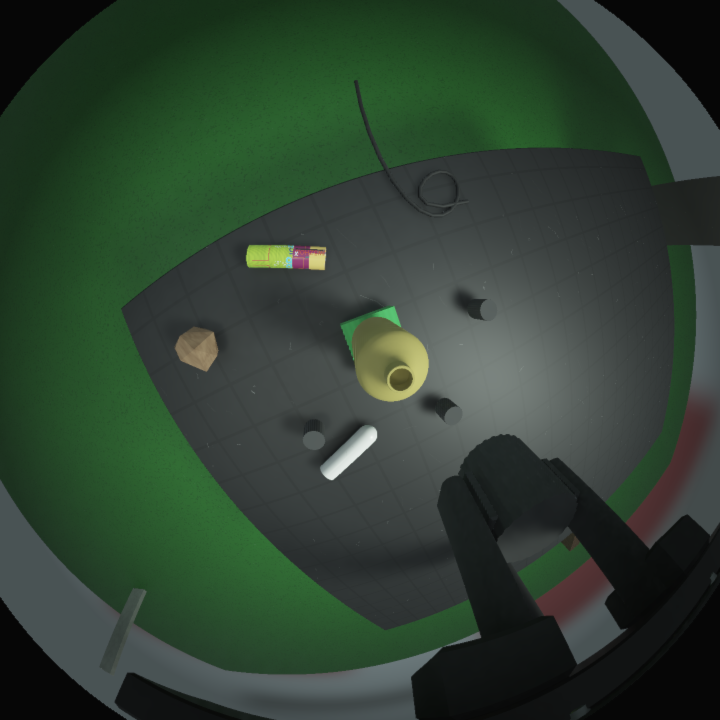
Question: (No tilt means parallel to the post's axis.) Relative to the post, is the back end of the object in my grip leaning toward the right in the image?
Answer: No
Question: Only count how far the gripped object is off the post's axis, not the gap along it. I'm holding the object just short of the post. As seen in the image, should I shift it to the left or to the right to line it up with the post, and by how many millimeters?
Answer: To the left, 11 mm
